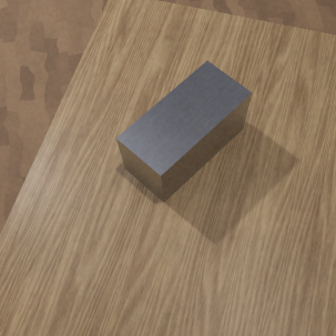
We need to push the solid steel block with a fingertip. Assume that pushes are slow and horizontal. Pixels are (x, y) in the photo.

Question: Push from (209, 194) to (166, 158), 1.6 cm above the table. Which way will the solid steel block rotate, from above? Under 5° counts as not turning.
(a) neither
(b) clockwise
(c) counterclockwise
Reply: b
